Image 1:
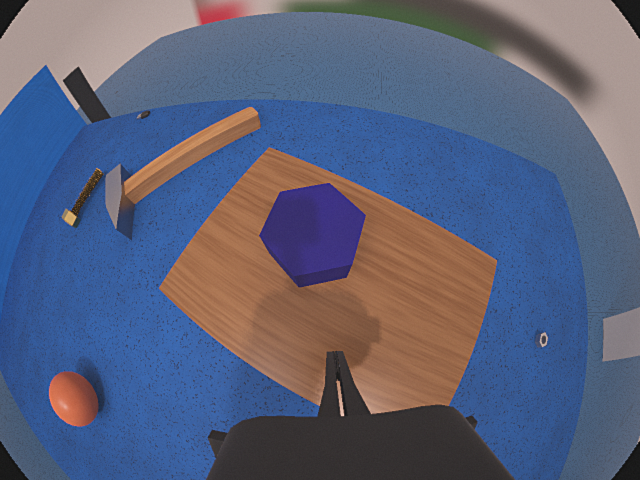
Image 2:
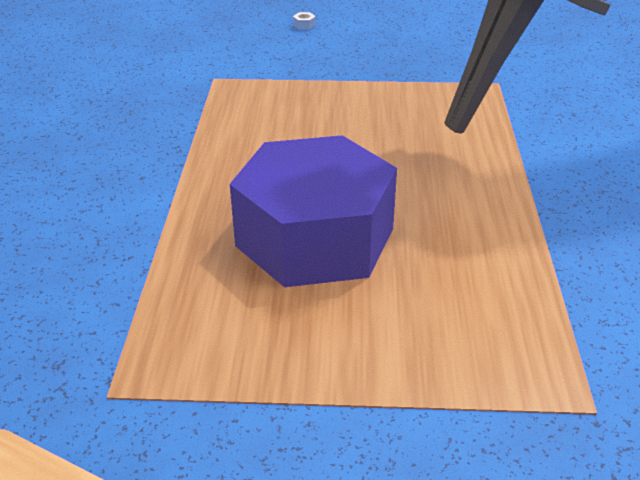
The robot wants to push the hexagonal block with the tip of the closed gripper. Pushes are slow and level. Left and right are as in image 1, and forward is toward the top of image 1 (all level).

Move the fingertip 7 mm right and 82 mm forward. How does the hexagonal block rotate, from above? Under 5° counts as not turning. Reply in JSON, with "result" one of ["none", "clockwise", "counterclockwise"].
{"result": "counterclockwise"}

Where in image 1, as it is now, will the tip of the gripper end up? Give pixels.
(342, 248)

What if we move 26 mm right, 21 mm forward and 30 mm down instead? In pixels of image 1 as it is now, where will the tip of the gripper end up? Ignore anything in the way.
(362, 326)

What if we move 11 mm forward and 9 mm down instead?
(333, 338)
